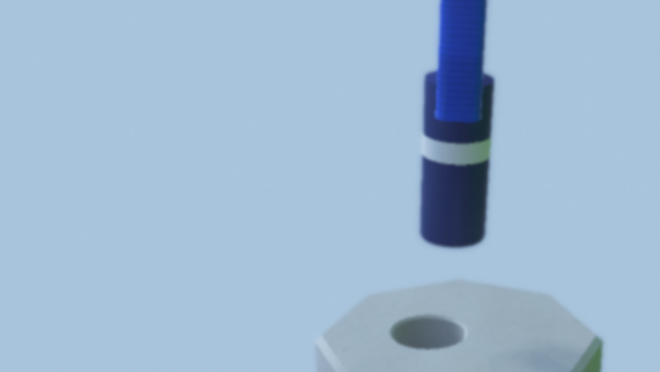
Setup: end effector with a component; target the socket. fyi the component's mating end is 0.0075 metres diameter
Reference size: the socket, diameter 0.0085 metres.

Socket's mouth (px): [428, 331]
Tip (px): [452, 236]
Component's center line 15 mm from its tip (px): [458, 105]
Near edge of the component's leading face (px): [452, 248]
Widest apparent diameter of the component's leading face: 66 px
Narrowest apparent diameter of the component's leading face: 25 px
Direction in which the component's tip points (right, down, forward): [-0.04, 0.87, 0.49]
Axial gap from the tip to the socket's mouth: 11.2 mm
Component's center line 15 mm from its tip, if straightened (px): [451, 105]
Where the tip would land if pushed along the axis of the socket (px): [452, 324]
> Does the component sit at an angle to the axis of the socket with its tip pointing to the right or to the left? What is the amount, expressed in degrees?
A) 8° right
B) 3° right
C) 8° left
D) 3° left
D
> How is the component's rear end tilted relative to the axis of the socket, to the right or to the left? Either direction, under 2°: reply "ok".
Right
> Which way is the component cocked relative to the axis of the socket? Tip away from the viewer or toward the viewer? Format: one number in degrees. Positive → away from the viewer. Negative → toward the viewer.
0
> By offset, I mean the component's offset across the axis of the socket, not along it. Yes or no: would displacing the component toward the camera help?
Yes
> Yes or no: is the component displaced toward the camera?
No
